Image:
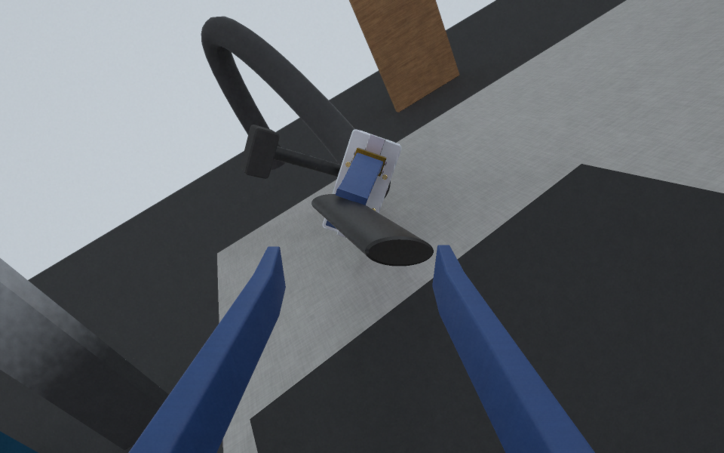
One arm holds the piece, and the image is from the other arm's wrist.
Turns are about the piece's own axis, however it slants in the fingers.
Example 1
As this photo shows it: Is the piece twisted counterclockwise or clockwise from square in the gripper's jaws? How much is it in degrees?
Counterclockwise, 9°

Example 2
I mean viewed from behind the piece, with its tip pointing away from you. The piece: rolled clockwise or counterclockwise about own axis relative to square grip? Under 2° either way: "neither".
Clockwise
